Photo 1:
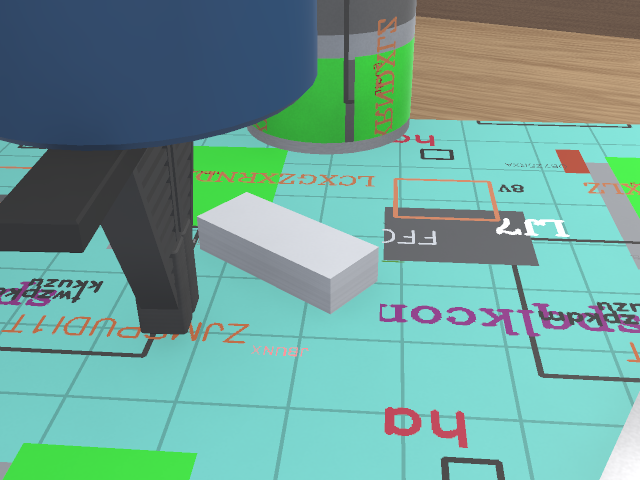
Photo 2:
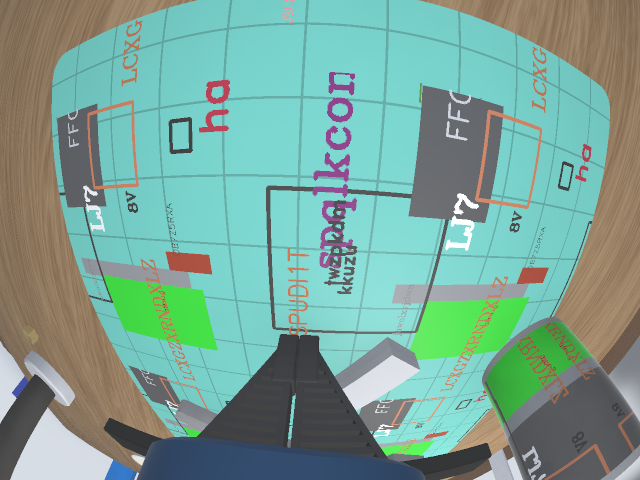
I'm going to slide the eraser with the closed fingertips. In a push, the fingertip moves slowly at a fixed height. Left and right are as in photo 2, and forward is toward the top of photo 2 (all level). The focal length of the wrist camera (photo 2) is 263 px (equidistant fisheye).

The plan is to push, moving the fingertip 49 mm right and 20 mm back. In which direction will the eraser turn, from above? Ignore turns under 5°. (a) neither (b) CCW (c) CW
c

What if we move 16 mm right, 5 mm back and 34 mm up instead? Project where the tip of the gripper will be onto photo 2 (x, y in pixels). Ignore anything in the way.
(336, 413)
